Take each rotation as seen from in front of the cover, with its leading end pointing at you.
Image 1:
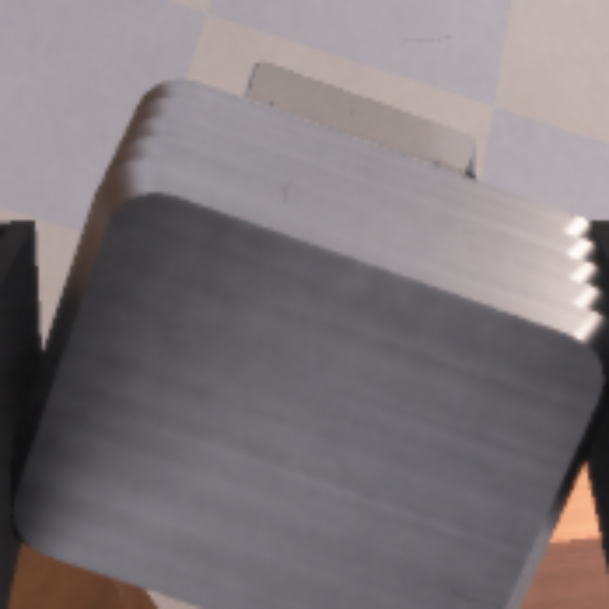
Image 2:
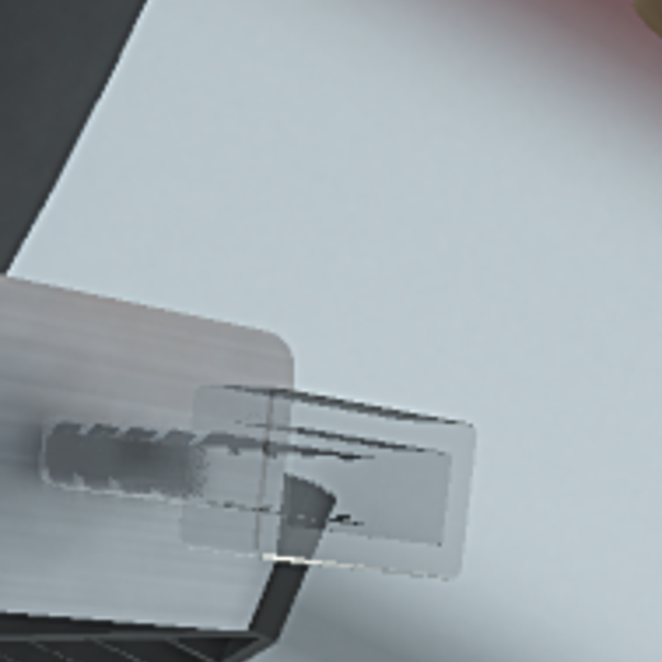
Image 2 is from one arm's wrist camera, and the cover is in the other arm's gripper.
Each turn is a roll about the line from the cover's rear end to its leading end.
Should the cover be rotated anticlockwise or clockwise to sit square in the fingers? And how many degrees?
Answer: clockwise, 19 degrees
